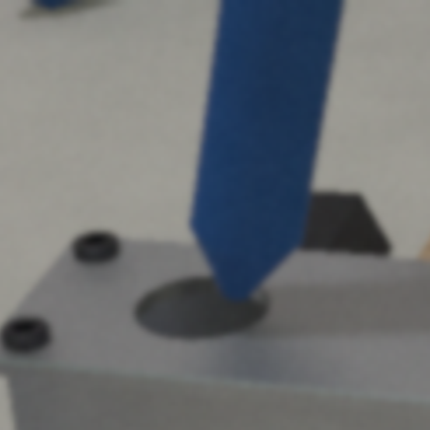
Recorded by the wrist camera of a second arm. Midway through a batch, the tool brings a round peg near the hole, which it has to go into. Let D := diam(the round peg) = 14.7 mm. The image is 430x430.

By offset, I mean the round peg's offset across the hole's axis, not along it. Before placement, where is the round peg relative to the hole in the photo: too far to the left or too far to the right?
It's too far to the right.
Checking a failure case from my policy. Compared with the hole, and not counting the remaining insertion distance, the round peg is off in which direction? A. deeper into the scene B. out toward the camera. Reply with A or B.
B
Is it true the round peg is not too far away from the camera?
Yes
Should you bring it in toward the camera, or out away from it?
Out away from it
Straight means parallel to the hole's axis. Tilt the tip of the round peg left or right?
Right
